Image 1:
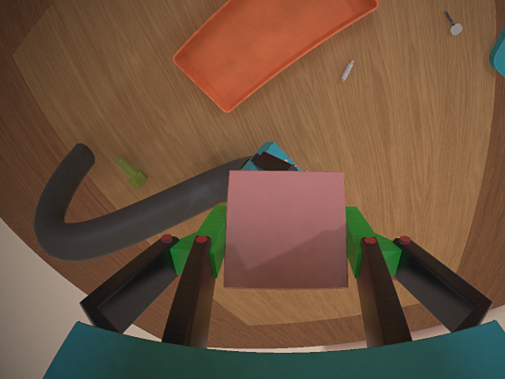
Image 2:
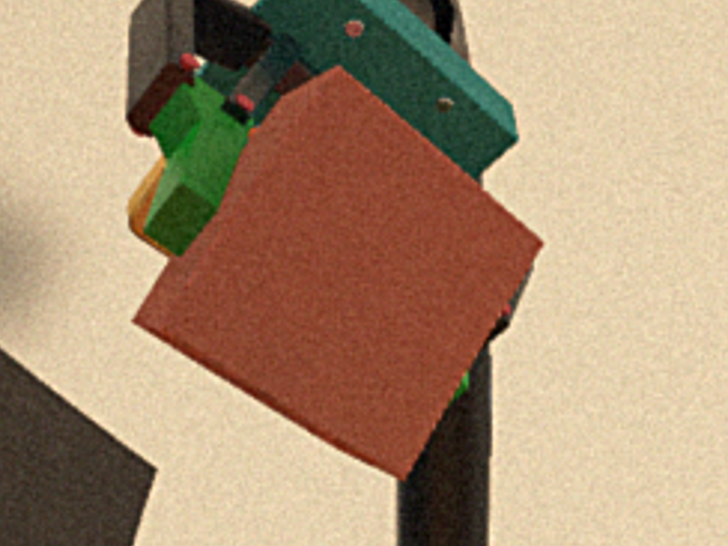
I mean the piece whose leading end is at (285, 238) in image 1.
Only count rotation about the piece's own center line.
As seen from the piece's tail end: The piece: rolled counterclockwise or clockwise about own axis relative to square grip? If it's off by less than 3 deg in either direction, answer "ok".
ok
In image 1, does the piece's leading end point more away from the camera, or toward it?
away
